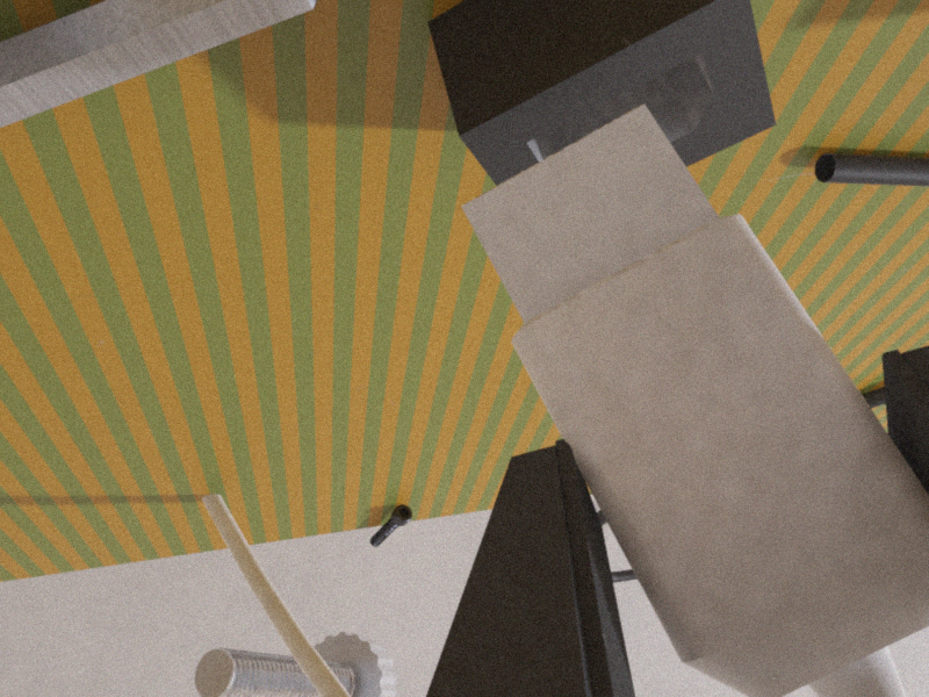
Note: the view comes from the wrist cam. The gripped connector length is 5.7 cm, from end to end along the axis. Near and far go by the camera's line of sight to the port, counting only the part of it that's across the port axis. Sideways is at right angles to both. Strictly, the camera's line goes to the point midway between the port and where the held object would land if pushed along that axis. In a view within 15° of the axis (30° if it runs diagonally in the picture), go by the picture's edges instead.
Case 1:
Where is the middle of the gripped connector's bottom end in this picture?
(556, 177)

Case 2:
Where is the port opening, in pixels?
(625, 130)

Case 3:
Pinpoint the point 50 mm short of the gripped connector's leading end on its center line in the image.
(801, 589)

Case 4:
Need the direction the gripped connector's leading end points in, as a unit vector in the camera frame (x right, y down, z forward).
[-0.43, -0.85, 0.30]

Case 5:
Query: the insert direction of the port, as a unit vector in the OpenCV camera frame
[-0.20, -0.85, 0.49]

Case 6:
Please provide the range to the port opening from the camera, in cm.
11.0 cm

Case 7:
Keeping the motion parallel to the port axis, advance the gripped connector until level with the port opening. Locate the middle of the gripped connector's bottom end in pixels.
(533, 110)

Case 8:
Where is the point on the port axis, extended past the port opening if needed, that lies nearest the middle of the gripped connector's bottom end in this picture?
(652, 194)

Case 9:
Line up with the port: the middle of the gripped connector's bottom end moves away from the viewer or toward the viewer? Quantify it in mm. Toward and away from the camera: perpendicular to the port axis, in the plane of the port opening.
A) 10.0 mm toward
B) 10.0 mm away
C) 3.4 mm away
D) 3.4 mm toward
B

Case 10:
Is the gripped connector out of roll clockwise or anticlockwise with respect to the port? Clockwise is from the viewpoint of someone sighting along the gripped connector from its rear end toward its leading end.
Clockwise

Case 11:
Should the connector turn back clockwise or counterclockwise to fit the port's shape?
counterclockwise

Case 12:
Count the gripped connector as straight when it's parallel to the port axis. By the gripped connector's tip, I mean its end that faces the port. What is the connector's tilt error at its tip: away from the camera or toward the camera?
The tip is off by 15° toward the camera.

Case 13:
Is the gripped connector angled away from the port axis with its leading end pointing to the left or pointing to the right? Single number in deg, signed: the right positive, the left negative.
-9

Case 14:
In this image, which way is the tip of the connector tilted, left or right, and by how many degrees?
Left, 9 degrees
